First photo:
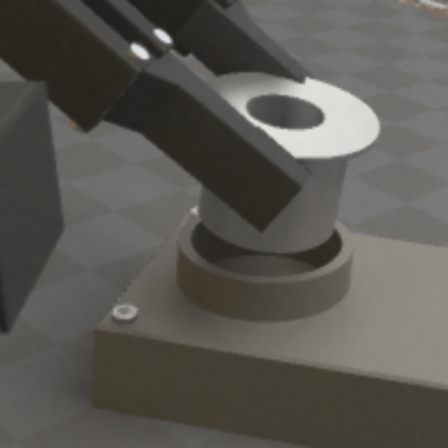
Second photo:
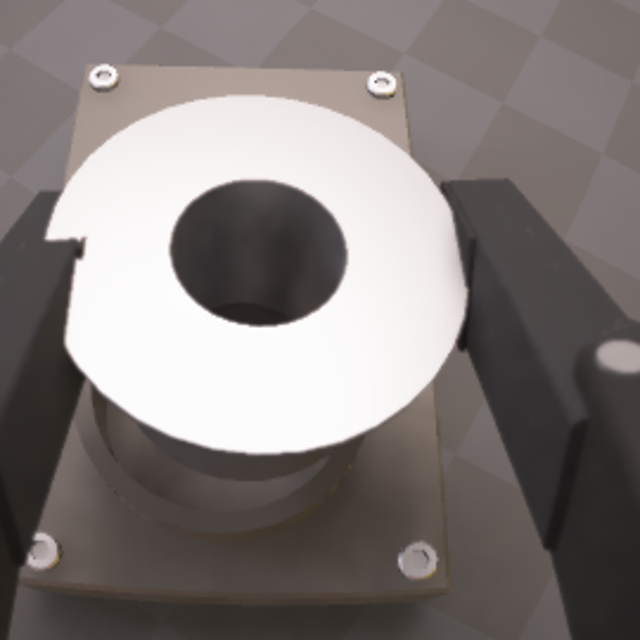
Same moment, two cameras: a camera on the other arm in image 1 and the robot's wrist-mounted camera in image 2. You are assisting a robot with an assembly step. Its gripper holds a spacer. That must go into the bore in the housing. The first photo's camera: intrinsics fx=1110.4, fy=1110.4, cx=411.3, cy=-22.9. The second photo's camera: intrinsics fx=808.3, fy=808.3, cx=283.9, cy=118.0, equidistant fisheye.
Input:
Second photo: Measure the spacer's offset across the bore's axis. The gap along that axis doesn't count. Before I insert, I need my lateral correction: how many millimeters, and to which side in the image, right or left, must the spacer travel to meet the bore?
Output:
3.7 mm, left
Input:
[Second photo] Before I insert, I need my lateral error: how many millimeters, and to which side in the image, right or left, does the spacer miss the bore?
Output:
3.7 mm, right
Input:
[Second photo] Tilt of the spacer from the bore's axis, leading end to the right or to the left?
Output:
Left
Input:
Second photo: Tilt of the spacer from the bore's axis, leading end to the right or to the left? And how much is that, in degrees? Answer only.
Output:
Left, 3°
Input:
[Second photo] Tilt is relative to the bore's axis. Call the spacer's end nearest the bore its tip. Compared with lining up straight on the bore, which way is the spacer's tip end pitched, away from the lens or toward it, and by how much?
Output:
Toward the lens, 6°
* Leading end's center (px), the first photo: [267, 214]
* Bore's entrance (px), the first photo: [267, 238]
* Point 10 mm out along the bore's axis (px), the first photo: [269, 204]
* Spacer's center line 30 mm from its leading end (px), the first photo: [285, 112]
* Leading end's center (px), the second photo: [245, 363]
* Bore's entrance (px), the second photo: [221, 384]
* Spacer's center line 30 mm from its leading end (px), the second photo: [258, 249]
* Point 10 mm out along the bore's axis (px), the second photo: [219, 362]
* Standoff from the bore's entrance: 8.9 mm
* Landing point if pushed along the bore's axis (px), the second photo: [245, 382]
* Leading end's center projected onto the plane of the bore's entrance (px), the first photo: [264, 245]
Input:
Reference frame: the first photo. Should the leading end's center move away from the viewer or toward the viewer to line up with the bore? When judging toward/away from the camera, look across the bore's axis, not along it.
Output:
Away
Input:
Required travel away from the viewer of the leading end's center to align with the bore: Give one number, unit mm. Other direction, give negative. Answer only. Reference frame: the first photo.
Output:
3.7
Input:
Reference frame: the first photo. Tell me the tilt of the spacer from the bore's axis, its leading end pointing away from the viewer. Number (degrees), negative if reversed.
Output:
4
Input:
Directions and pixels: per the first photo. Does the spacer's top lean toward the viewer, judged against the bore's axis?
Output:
Yes
